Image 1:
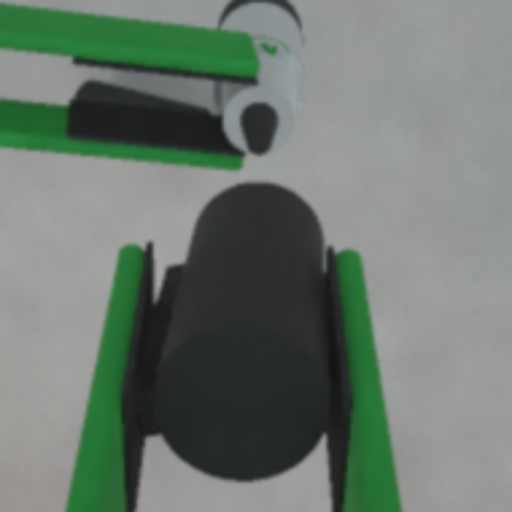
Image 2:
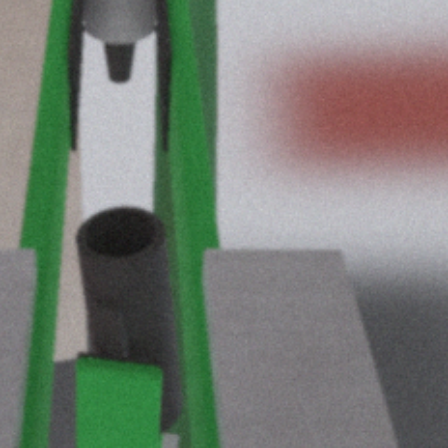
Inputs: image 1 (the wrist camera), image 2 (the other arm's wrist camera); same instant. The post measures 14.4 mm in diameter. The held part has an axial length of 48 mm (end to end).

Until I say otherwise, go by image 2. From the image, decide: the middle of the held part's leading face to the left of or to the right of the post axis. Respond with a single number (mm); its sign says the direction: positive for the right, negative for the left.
0.1
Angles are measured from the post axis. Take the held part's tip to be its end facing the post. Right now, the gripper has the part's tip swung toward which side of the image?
Left
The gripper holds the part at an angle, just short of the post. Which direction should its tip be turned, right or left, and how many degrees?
Right, 6 degrees
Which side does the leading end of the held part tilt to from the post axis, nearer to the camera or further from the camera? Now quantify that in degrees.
3° further
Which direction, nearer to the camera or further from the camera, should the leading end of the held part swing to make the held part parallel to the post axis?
nearer
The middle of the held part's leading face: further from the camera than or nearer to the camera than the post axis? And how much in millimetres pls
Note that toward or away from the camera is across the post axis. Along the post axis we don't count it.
0.1 mm nearer
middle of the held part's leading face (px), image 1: (258, 243)
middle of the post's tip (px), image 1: (259, 144)
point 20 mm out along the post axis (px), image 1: (258, 193)
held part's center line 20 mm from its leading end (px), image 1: (252, 299)
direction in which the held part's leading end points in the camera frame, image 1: [0.05, -0.40, 0.91]
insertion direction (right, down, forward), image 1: [0.01, -0.50, 0.87]
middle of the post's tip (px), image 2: (119, 77)
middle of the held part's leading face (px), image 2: (120, 233)
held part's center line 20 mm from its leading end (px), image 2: (129, 308)
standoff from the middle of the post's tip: 37.6 mm
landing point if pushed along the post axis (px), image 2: (120, 78)
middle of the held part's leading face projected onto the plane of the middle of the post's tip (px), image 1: (258, 143)
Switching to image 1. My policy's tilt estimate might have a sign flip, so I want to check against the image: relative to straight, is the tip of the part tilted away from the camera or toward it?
The tip is tilted away from the camera.
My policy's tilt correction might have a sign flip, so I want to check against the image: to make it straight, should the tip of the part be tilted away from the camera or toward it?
The tip should be tilted toward the camera.
